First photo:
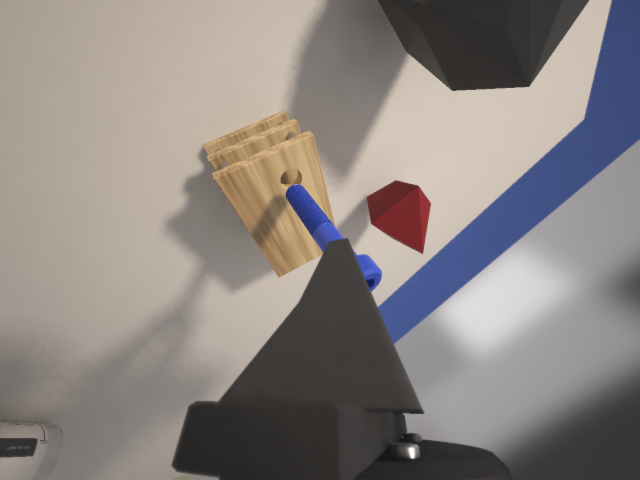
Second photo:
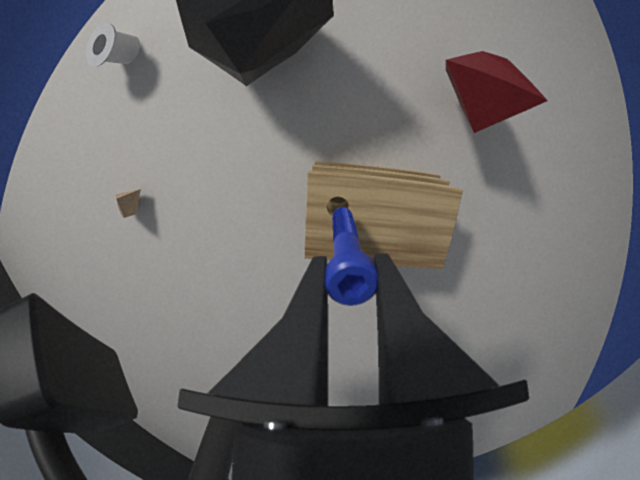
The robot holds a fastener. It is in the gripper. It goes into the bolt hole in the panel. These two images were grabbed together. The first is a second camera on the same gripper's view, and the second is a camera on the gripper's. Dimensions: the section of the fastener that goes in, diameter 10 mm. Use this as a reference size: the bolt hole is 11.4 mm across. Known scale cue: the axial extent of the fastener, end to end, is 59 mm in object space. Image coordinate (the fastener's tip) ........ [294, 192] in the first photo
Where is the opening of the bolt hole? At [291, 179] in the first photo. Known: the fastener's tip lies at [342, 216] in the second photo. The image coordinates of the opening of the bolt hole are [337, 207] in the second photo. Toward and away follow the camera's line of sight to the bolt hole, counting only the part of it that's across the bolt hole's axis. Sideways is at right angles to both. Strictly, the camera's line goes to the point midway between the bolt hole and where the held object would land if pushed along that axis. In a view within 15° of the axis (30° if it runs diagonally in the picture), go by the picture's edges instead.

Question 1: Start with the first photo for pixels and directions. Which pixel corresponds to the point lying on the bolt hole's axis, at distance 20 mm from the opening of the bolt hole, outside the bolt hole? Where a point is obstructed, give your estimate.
[307, 200]
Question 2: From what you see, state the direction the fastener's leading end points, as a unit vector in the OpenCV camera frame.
[-0.45, -0.65, 0.62]
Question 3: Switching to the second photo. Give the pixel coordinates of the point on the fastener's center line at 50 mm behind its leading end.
[350, 271]
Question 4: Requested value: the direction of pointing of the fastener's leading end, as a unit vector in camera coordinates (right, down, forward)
[0.03, -0.42, 0.91]
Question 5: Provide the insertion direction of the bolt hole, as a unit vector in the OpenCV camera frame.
[0.08, -0.42, 0.90]
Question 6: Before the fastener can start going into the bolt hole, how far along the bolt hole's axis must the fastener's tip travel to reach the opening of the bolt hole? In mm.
8 mm
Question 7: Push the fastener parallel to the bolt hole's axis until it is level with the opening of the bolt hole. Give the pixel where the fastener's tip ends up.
[342, 211]
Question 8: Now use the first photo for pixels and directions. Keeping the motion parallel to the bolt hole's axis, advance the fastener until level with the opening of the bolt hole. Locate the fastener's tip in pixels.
[289, 185]
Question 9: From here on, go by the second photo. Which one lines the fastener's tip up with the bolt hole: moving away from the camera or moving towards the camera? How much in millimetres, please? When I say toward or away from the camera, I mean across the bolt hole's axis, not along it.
Towards, 2 mm
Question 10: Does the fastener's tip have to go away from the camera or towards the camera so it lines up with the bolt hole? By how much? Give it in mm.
Towards, 2 mm
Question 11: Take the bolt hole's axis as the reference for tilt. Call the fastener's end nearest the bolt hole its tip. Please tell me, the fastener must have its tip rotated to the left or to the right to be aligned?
To the right.
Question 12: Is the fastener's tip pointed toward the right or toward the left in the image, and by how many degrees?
Toward the left, 3°
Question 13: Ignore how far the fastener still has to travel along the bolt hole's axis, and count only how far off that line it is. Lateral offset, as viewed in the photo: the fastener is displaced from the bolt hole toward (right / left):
Right
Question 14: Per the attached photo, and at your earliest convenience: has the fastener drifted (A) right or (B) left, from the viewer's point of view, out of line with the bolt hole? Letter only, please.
A
